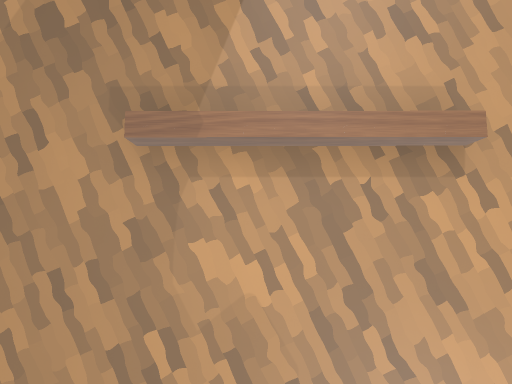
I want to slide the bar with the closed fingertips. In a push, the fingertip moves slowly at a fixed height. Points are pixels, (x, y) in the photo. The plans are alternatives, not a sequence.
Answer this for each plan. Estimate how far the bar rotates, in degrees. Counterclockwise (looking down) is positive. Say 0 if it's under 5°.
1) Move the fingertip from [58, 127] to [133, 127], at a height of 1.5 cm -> 0
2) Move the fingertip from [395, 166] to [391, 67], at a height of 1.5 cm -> 26
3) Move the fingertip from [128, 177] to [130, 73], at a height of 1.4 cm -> -17
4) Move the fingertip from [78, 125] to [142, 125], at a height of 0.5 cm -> 0
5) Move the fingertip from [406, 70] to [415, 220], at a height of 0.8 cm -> -32
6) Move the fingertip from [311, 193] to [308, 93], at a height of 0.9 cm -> 21
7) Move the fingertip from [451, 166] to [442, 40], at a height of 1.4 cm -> 30
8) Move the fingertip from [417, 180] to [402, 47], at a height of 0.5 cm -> 33
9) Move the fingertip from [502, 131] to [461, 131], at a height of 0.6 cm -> 0
